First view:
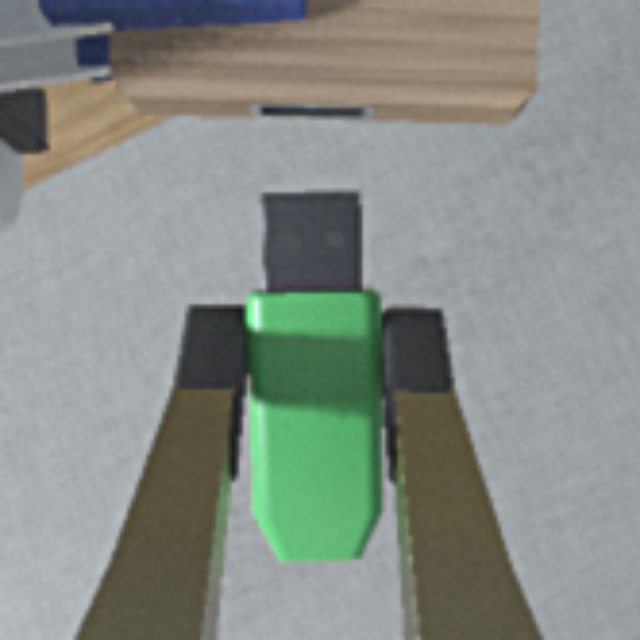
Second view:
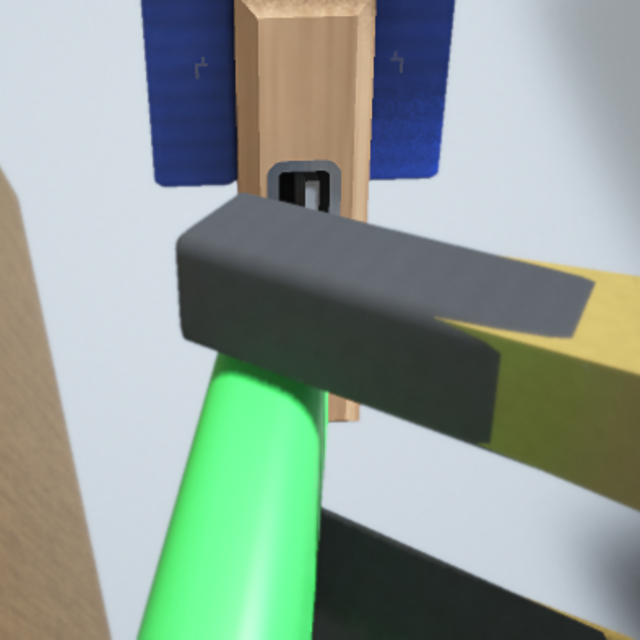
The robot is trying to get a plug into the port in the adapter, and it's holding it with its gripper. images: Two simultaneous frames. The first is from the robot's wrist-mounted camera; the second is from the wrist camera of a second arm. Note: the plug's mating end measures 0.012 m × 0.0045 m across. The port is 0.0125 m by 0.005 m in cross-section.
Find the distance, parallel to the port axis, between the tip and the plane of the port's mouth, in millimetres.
9.4 mm
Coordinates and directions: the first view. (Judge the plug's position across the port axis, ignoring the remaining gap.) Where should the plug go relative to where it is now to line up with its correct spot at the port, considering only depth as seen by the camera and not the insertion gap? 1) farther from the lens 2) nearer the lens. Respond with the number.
2
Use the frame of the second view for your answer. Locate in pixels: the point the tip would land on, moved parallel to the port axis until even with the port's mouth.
(287, 229)
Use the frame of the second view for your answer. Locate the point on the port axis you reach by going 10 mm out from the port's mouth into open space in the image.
(315, 280)
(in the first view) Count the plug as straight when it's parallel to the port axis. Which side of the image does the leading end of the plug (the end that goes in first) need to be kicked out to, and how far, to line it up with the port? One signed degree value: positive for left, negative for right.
-2.8°
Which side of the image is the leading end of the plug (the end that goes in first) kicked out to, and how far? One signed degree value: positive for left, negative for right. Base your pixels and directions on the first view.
2.8°
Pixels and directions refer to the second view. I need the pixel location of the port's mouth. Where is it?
(303, 228)
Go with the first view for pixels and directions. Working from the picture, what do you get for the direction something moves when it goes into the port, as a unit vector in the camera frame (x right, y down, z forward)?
[0.02, -1.00, 0.05]
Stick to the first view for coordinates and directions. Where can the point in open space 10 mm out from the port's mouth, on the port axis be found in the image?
(310, 194)
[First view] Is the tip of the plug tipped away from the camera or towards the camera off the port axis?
towards
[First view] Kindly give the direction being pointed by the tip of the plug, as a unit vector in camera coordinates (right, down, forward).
[-0.02, -0.99, -0.14]
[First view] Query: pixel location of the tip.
(311, 191)
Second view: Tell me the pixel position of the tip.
(296, 278)
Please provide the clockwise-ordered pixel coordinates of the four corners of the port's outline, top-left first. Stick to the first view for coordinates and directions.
(259, 105), (365, 108), (363, 117), (261, 115)
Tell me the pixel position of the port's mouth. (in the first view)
(312, 111)
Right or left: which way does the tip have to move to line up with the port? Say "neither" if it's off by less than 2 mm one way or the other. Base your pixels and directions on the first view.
neither
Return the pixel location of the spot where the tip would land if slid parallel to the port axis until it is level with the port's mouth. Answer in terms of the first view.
(312, 114)
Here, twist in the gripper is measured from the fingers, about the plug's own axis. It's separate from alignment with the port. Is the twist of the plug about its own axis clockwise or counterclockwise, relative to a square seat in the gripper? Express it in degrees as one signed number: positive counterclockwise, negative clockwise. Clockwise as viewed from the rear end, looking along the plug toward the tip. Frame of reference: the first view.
-0.2
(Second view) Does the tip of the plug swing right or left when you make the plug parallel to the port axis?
left
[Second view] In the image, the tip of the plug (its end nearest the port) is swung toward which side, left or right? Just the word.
right
